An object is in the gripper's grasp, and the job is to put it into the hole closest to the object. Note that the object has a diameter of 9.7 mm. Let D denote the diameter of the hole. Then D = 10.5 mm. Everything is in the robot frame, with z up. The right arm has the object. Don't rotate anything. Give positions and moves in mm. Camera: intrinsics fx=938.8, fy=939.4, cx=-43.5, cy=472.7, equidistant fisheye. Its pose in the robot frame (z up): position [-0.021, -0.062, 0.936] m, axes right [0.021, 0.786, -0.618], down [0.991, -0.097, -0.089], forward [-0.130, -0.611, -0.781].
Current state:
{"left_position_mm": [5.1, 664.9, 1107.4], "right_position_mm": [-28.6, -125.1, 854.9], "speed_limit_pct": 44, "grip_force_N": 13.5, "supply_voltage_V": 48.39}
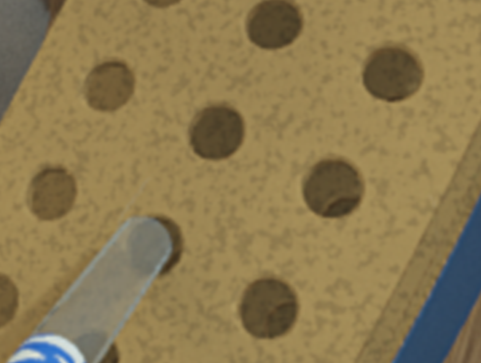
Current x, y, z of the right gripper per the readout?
[-28.6, -125.1, 854.9]
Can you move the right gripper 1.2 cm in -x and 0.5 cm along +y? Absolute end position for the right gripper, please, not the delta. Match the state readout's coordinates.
[-40.6, -120.1, 854.9]
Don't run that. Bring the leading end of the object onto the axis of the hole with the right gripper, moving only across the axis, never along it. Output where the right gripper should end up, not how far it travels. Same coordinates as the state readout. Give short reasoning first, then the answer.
Now at [-28.6, -125.1, 854.9]
Move by [0.0, -0.1, 0.0]
x: -28.6 + 0.0 = -28.6
y: -125.1 - 0.1 = -125.2
z: 854.9 + 0.0 = 854.9
Answer: [-28.6, -125.2, 854.9]
